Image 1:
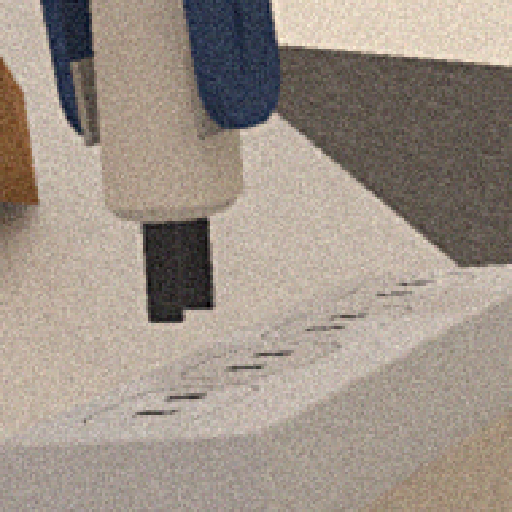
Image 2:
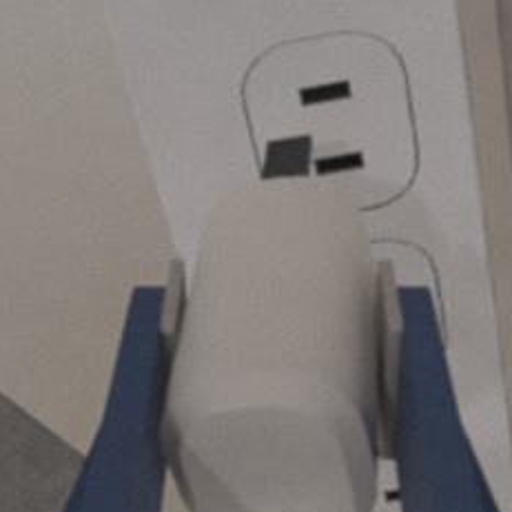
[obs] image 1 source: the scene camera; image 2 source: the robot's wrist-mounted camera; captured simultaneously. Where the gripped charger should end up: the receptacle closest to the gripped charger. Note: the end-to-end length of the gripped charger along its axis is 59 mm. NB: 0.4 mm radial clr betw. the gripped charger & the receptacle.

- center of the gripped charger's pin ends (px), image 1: [181, 316]
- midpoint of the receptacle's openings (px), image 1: [171, 404]
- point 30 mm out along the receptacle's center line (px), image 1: [147, 236]
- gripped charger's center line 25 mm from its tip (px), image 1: [172, 172]
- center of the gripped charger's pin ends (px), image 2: [299, 178]
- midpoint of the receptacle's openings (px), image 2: [332, 129]
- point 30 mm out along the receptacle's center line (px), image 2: [343, 233]
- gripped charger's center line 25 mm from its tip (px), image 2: [288, 281]
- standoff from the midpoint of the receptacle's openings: 15.9 mm
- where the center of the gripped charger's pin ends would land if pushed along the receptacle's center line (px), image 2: [297, 127]
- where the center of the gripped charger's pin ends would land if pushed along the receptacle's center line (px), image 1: [194, 405]
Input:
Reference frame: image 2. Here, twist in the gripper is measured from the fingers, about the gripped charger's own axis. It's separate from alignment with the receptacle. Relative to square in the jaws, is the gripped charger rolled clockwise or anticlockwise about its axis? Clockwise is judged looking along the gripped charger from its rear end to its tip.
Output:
anticlockwise
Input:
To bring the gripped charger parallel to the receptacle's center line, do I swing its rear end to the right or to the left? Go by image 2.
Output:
right
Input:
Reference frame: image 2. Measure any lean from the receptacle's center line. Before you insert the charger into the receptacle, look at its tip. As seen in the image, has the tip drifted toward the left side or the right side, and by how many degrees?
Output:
The right side, 5 degrees
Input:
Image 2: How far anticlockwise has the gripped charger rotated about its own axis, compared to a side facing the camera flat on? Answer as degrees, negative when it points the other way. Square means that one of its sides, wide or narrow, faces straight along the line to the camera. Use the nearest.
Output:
+17
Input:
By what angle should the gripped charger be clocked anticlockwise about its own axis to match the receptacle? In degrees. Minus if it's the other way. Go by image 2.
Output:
-1
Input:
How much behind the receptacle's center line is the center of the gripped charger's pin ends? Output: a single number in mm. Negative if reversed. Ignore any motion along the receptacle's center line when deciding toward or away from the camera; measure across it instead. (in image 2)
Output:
-0.9
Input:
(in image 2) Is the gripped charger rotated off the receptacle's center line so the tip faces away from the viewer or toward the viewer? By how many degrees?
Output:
1 deg toward
